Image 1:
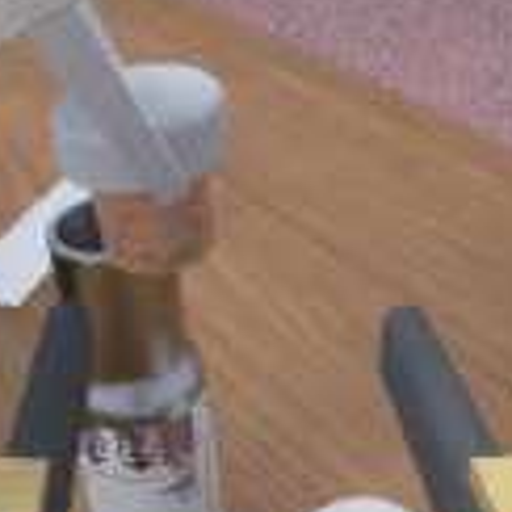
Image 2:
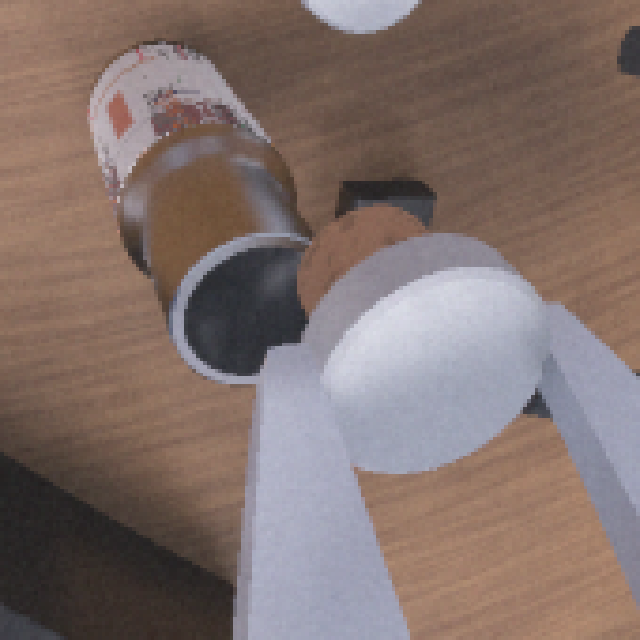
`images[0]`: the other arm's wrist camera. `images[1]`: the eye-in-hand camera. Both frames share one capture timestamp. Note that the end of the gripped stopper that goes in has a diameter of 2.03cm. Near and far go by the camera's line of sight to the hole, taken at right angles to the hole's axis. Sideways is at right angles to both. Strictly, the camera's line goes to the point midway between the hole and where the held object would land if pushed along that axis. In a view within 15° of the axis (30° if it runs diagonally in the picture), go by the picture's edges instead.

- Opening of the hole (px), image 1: (108, 223)
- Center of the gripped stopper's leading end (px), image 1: (159, 244)
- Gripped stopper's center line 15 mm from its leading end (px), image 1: (147, 169)
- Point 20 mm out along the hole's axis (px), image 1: (94, 127)
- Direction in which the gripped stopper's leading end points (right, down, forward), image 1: [0.08, 0.84, 0.54]
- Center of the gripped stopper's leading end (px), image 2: (365, 269)
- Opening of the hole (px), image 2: (258, 313)
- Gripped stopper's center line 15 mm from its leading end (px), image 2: (402, 323)
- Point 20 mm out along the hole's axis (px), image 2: (296, 389)
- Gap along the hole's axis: 1.8 mm
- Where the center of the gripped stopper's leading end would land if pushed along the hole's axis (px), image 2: (361, 263)
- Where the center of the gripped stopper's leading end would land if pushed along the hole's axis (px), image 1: (160, 253)

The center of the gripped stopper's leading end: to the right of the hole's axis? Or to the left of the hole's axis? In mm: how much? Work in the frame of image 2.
15.0 mm right

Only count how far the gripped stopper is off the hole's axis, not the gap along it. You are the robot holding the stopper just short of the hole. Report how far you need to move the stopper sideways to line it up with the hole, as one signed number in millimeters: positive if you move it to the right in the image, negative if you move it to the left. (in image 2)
-15.0 mm
